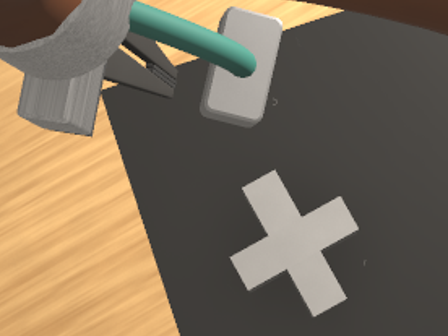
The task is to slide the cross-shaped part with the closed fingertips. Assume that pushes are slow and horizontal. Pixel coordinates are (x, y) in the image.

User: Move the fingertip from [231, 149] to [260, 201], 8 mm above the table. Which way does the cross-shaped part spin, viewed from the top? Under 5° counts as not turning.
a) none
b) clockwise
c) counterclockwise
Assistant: a
